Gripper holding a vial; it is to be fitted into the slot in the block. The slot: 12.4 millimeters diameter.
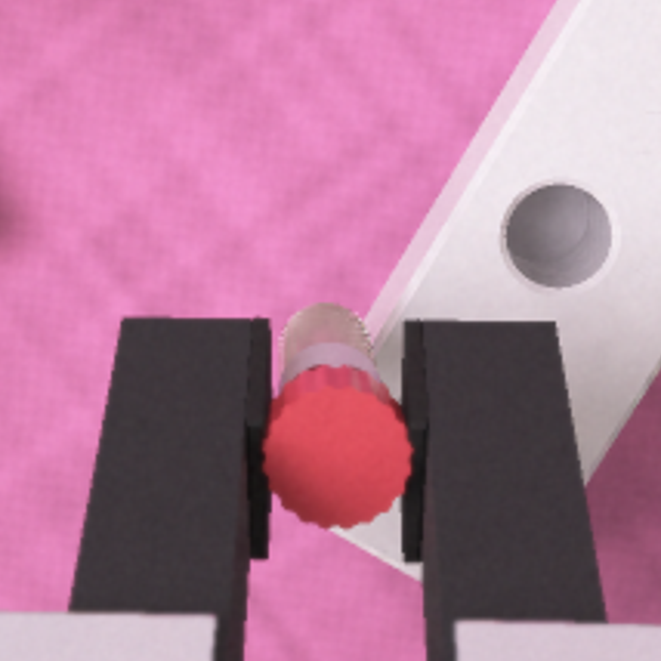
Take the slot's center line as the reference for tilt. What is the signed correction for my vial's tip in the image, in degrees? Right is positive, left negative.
2°
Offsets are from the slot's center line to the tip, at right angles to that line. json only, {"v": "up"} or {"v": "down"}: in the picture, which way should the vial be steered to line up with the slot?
{"v": "up"}
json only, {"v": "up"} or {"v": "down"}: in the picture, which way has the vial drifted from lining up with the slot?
{"v": "down"}
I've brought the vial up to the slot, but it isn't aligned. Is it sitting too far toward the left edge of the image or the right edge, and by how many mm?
The left edge, 27 mm
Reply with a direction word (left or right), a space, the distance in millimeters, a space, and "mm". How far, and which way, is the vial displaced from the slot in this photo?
left 27 mm
